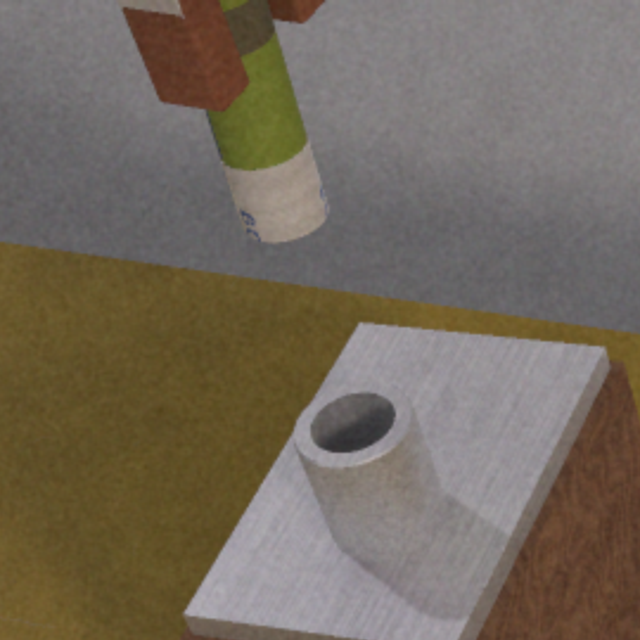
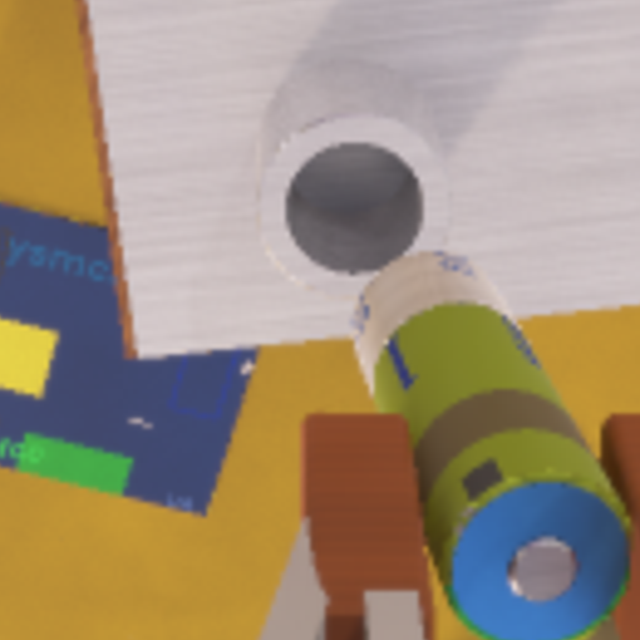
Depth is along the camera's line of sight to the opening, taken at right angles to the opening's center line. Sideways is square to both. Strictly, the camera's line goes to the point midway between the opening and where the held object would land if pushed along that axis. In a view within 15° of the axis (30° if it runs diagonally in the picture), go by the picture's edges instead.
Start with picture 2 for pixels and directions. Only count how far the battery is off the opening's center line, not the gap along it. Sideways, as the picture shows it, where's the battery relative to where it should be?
Too far right
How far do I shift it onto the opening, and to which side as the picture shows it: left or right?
5.6 mm to the left
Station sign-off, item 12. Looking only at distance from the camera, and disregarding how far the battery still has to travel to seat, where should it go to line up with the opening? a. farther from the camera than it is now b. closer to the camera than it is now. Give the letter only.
a
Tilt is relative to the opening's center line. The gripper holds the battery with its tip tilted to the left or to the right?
The tip is tilted to the left.
